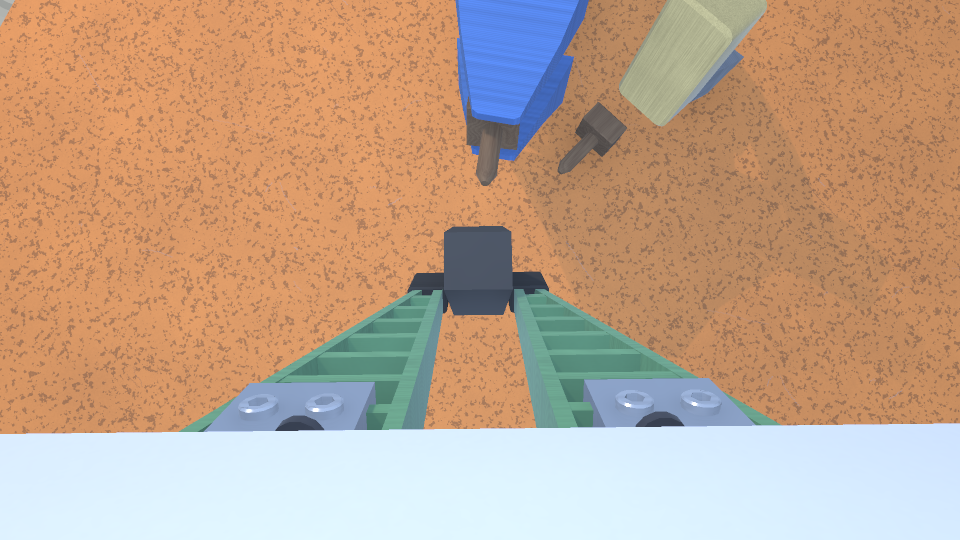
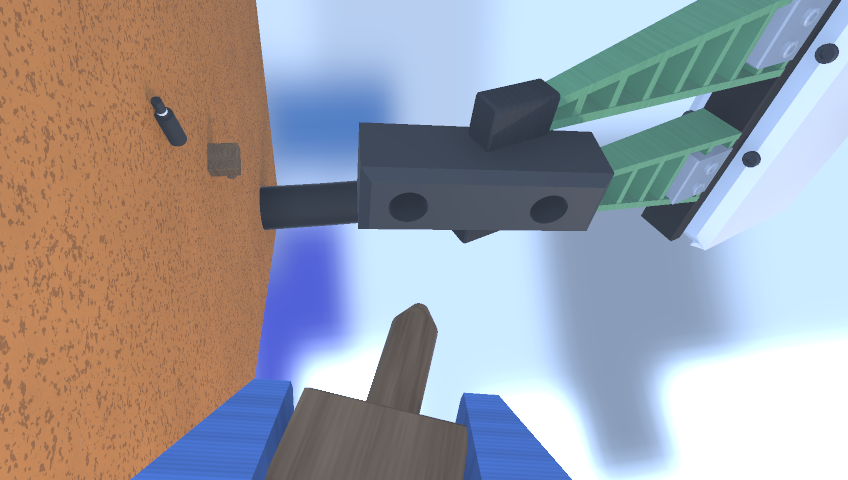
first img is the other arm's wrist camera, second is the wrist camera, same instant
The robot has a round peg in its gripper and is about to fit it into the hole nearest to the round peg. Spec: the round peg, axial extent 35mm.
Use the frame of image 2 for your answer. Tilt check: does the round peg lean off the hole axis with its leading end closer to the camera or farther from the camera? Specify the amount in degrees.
11° farther

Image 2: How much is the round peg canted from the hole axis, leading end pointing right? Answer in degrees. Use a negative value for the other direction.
16

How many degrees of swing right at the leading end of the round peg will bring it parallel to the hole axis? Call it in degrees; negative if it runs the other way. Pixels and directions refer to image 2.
-16

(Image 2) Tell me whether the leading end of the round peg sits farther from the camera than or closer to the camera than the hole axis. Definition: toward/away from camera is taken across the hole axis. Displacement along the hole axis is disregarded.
Closer

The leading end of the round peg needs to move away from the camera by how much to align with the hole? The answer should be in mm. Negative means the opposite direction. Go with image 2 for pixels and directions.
2.6
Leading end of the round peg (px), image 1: (484, 183)
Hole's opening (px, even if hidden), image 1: (477, 260)
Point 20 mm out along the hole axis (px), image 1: (477, 200)
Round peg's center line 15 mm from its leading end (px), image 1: (489, 148)
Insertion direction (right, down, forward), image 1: [0.01, 0.98, -0.20]
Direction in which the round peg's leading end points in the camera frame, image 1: [-0.12, 0.86, -0.49]
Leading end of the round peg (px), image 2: (420, 309)
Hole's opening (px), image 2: (408, 207)
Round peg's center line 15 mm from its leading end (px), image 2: (397, 388)
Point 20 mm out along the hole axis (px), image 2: (418, 289)
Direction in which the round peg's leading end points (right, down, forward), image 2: [0.19, -0.60, 0.78]
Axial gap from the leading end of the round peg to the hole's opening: 25.8 mm
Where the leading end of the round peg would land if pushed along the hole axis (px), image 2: (406, 197)
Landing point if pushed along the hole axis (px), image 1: (486, 261)
